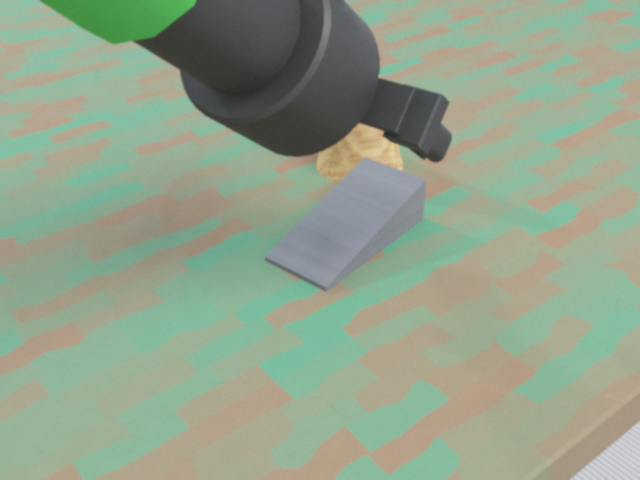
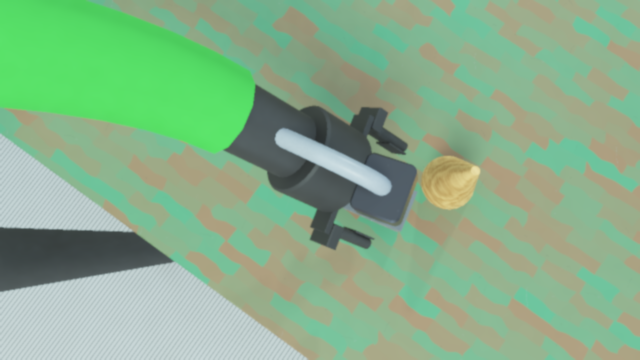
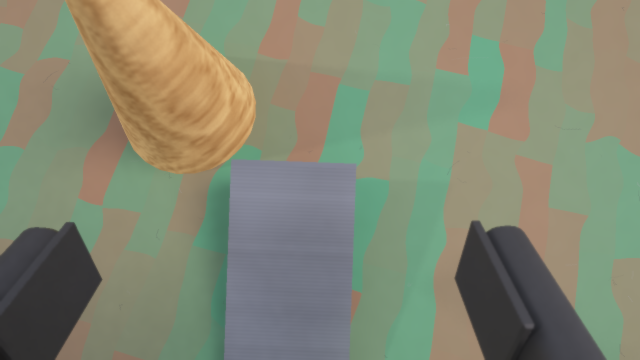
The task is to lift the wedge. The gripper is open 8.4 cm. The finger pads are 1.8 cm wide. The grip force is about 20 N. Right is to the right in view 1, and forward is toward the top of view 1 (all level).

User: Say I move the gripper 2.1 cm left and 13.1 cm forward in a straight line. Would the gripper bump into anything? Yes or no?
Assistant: Yes
